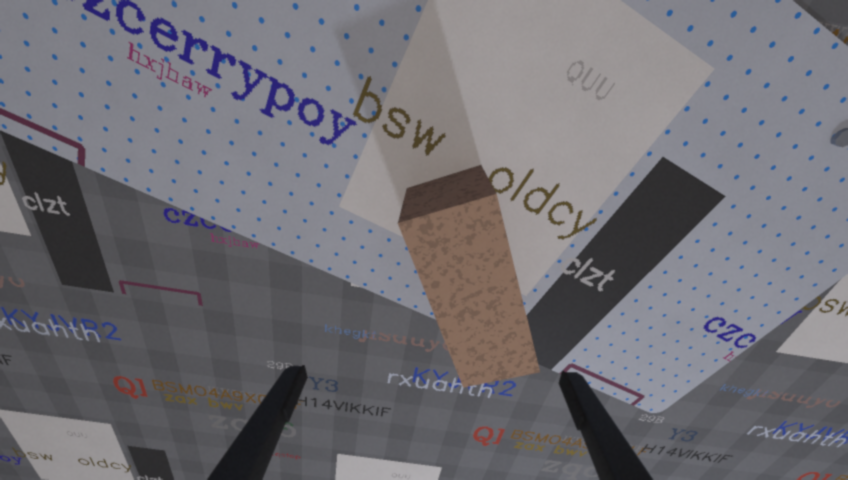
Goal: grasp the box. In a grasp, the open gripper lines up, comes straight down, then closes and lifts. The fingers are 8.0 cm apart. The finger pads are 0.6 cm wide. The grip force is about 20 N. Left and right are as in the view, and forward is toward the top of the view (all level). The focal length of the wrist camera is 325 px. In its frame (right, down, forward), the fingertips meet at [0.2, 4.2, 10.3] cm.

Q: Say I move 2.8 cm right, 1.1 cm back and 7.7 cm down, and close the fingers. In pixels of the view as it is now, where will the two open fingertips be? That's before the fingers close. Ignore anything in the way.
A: [411, 271] and [560, 274]

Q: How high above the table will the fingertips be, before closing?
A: 2.4 cm

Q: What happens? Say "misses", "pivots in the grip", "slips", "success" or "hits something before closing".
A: success
